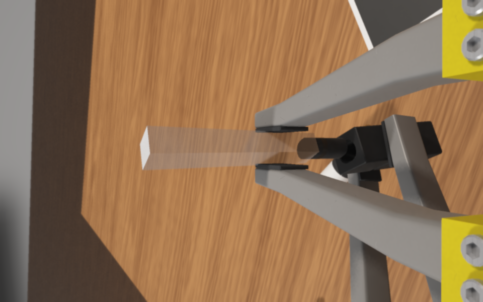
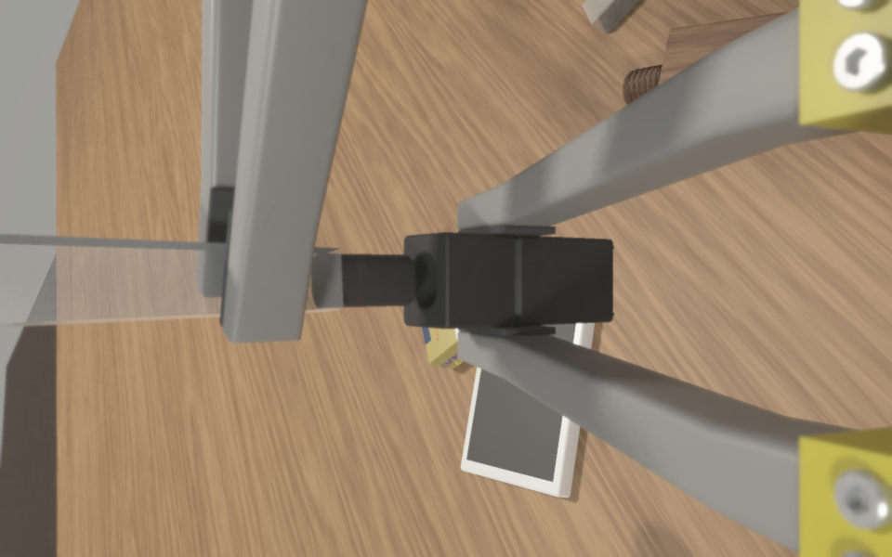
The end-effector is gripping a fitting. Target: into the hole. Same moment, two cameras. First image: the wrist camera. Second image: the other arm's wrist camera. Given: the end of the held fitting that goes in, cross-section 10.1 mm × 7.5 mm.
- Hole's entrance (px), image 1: (346, 151)

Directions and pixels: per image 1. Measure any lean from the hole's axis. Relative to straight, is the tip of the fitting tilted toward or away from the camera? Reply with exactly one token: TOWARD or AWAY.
TOWARD

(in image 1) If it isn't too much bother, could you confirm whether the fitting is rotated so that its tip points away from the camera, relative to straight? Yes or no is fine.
No
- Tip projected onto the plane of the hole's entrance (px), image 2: (419, 280)
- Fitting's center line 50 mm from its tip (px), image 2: (133, 281)

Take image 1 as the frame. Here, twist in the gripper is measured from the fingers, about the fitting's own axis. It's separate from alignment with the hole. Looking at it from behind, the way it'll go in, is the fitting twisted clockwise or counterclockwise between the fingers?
counterclockwise

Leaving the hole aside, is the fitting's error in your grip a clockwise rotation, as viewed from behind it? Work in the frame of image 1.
No
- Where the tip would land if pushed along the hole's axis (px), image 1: (345, 147)
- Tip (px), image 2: (407, 280)
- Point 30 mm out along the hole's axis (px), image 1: (286, 158)
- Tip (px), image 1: (340, 148)
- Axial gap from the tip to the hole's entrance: 2.8 mm

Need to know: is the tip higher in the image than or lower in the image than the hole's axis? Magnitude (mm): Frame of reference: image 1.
Higher, 1.7 mm

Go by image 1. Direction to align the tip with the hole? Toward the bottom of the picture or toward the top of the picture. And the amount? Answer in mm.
Down, 1.7 mm
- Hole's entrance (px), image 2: (423, 280)

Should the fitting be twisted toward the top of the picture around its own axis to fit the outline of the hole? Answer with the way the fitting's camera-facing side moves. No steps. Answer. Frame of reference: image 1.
No
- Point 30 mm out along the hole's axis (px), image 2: (278, 280)
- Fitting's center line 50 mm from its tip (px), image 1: (230, 148)

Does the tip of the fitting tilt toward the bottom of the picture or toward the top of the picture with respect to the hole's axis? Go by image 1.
Down

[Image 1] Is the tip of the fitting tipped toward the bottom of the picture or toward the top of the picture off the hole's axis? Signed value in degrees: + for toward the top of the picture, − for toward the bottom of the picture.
-4.8
